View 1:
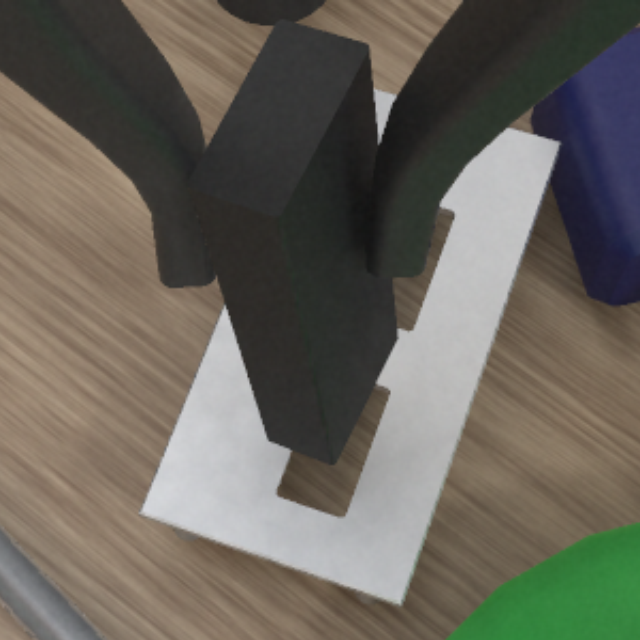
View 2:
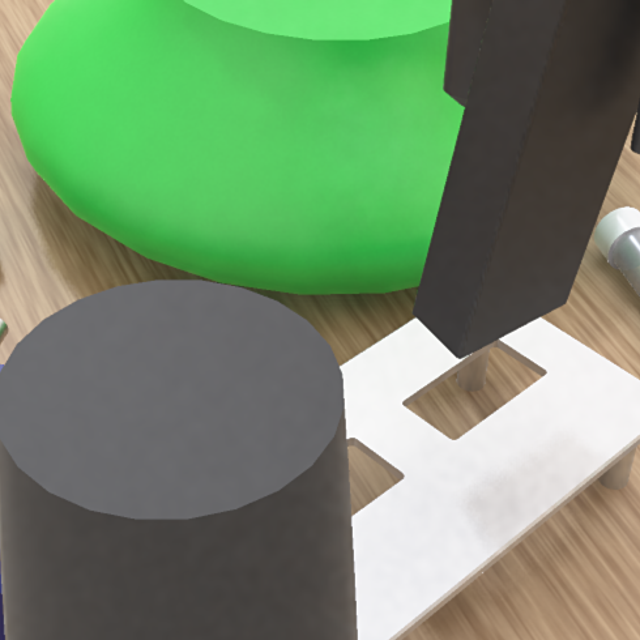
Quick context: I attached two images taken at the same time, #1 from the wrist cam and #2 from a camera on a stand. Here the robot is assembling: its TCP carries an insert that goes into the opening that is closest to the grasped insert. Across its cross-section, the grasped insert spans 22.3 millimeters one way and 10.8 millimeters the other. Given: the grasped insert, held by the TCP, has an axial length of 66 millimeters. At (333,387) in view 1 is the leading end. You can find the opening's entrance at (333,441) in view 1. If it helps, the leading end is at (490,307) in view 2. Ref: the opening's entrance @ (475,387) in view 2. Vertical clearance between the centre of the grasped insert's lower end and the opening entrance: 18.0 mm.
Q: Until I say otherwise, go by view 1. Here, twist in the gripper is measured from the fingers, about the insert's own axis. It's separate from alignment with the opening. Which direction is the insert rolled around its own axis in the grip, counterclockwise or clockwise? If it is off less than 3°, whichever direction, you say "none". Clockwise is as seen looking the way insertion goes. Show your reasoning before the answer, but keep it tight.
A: Across its leading end, its midline runs from (298,374) to (367,400)
Square in the fingers, that would run from (295,390) to (371,383)
So it's rolled about 28° clockwise
=> Clockwise
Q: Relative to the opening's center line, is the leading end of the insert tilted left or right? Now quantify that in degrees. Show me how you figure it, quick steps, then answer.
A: Leading end at (333,387)
50 mm back along its center line: (295,197)
If it were straight, that would be at (355,212)
The difference has a component of 62.1 px left
At about 8.91 px/mm, that's 62.1 / 8.91 = 7.0 mm
Its tail end leans asin(7.0 / 50) = 8° that way, so its leading end points right
=> Right, 8°
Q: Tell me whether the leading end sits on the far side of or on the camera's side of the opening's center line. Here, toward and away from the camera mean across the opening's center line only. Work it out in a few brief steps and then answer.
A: View 1: leading end at (333,387), opening at (333,441)
View 2: leading end at (490,307), opening at (475,387)
Let g be the gap along the axis, d the offset away from view 1's camera, and s the offset to the right in view 1
s ≈ -1.2 mm
In view 1 it looks 7.7 mm out along the axis: 0.36 g + 0.93 d + 0.01 s = 7.7
In view 2 it looks 12.0 mm out along the axis: 0.73 g - 0.62 d + 0.28 s = 12.0
Solving: g = 18.0 mm, d = 1.3 mm
=> Far side
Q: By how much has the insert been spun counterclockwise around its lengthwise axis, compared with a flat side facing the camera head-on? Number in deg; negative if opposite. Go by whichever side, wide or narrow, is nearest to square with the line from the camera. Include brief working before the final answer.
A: Across its leading end, its midline runs from (298,374) to (367,400)
Square to the camera, that would run from (295,394) to (370,379)
So it's rolled about 35° clockwise
=> -35
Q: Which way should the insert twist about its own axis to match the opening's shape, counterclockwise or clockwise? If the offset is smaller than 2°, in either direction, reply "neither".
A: Counterclockwise
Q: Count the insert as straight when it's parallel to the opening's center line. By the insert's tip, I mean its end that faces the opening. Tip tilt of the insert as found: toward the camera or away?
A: As found, the tip is tilted 2° toward the camera.
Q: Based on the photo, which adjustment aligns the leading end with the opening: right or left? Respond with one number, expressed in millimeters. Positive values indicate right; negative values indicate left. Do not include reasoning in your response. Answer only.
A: 1.2
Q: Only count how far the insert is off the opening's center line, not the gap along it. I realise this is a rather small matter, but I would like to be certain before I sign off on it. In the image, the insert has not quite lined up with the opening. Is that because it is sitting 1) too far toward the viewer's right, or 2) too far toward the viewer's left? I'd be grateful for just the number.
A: 2
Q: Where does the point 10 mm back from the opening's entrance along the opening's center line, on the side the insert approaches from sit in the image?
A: (337,417)
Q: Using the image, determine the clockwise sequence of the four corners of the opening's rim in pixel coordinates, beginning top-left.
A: (323,366), (391,389), (344,519), (274,495)
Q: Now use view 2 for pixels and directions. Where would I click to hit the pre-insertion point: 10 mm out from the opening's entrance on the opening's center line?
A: (482,339)
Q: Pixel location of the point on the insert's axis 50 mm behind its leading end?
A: (578,25)
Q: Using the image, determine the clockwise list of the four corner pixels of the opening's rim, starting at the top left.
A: (399,403), (495,337), (549,372), (454,441)
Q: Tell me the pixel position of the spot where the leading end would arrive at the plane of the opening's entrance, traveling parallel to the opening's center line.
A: (478,395)
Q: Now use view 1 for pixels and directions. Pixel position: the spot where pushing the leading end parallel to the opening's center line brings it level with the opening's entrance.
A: (327,432)
